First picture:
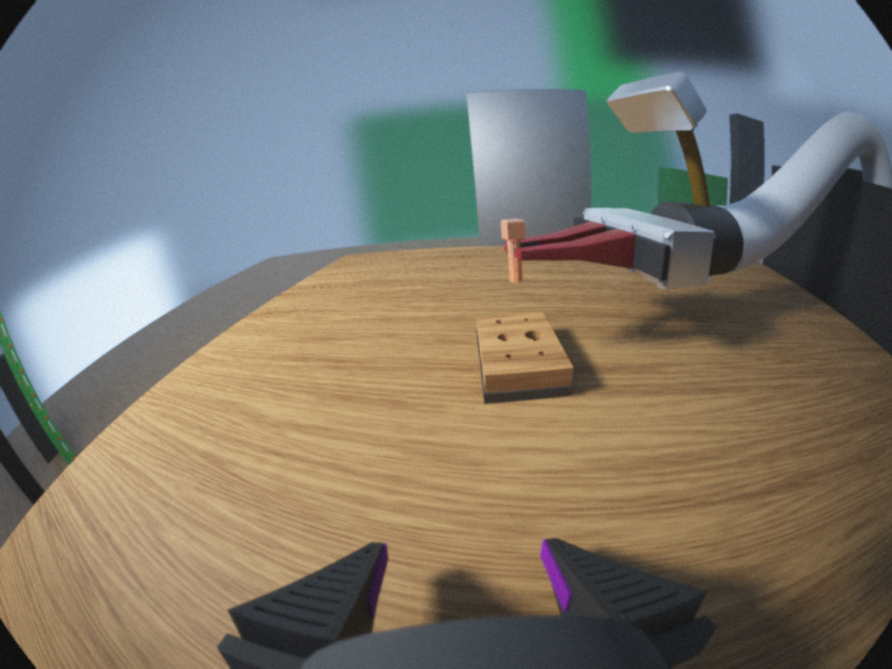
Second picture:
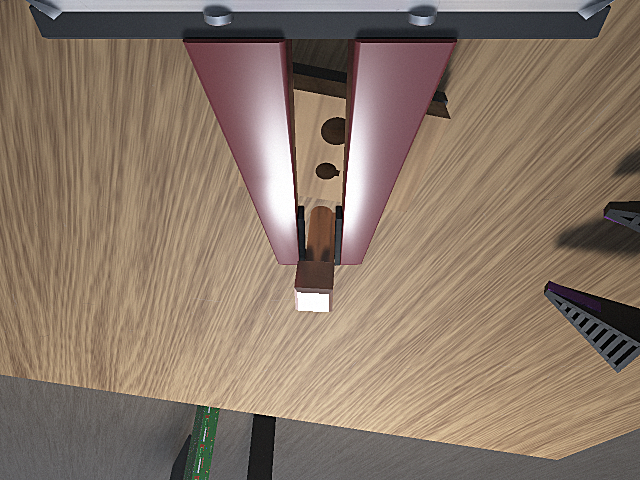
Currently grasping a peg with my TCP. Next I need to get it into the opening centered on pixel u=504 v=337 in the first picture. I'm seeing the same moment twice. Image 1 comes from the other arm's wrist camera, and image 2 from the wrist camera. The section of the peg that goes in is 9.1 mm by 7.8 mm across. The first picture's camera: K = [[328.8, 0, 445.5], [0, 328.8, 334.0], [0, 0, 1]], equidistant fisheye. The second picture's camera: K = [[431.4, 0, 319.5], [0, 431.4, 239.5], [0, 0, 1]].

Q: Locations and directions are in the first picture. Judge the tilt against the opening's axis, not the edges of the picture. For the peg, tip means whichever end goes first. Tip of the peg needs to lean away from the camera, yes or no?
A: Yes
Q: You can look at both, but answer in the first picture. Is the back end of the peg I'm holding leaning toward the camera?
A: No.
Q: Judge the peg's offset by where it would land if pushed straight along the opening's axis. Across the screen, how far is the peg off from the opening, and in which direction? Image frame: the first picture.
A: 8 mm to the right
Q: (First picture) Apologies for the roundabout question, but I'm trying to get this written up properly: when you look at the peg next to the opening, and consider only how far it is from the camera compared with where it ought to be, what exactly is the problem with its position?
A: It's too far from the camera
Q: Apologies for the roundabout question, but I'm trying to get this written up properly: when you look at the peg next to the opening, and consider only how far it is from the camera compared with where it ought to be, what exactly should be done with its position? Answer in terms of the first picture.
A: Move it closer to the camera
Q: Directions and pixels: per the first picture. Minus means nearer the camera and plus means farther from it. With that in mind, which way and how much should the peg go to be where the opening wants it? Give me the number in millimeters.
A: -5 mm
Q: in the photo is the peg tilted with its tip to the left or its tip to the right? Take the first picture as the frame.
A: right
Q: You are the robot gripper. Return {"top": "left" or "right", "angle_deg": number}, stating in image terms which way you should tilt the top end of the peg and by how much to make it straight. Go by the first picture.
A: {"top": "right", "angle_deg": 2}
